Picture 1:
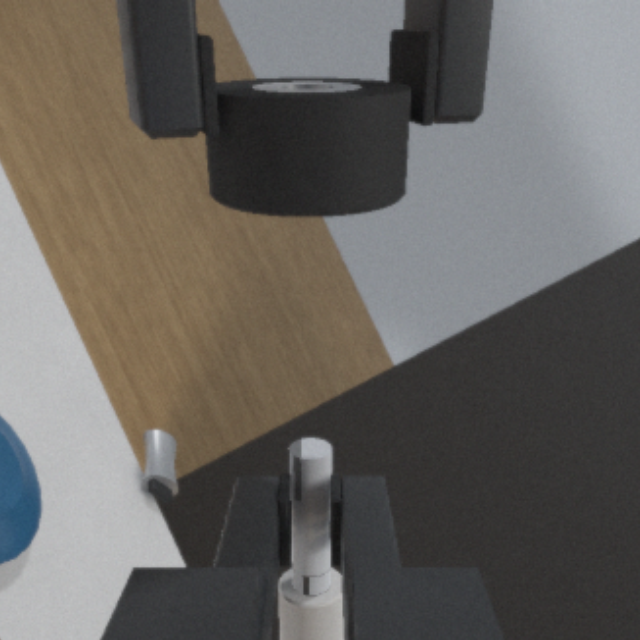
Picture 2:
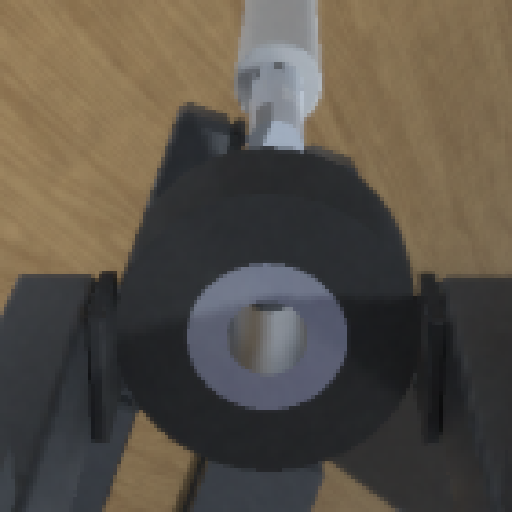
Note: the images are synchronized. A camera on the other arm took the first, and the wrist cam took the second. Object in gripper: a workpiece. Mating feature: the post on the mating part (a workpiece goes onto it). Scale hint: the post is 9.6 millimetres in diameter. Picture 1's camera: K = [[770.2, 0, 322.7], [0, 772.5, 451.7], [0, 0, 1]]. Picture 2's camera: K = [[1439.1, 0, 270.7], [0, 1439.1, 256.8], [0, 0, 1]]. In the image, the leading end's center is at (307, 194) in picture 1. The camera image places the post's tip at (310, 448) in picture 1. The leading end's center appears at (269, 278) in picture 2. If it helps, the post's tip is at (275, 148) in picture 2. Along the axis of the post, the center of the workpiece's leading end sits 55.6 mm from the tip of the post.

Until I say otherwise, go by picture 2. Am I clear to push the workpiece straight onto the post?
Yes. It's lined up and straight, so slide it straight on.
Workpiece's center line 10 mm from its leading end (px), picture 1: (307, 138)
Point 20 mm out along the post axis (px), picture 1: (309, 367)
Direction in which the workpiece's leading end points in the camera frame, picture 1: [0.00, 0.86, 0.51]
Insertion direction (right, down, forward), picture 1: [0.00, 0.86, 0.51]
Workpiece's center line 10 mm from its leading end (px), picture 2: (268, 309)
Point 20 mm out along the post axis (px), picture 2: (273, 188)
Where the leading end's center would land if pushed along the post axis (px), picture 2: (275, 148)
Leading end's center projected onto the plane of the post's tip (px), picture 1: (310, 448)
